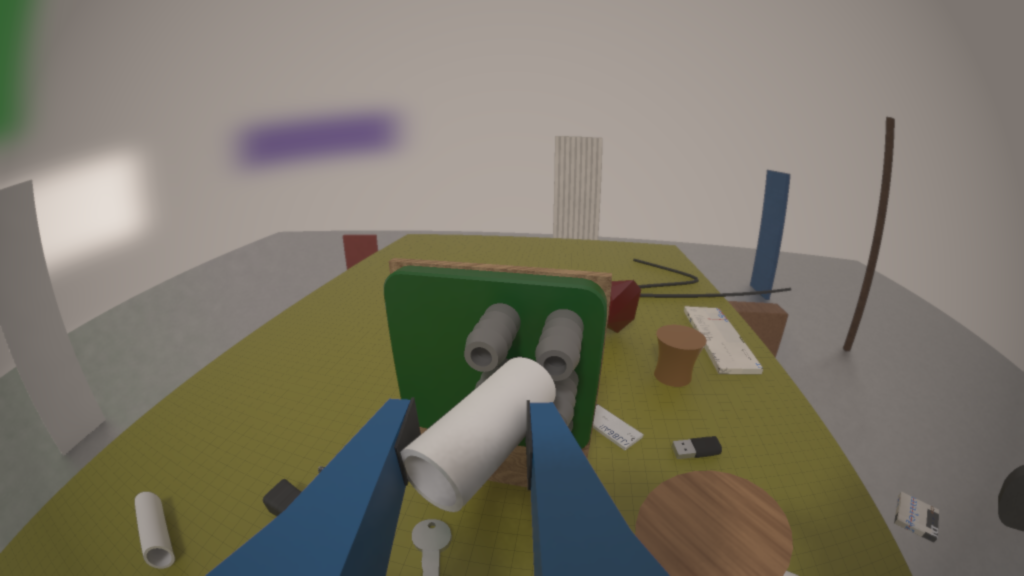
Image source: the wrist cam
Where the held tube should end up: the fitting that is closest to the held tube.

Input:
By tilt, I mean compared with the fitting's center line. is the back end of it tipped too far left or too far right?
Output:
left
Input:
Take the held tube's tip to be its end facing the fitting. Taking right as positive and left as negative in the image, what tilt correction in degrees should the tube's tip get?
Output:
-18°
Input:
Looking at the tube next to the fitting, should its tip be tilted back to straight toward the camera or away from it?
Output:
Its tip should be tilted back away from the camera.
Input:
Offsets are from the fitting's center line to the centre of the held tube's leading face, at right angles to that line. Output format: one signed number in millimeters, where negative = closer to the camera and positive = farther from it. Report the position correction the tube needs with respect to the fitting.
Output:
-4
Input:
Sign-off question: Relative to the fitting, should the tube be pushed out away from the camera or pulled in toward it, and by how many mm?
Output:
In toward the camera, 4 mm
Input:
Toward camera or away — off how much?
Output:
4 mm away from the camera.
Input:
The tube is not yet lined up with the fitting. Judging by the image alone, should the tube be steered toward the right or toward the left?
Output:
Toward the right
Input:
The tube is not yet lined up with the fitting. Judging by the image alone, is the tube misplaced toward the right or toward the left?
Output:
Toward the left
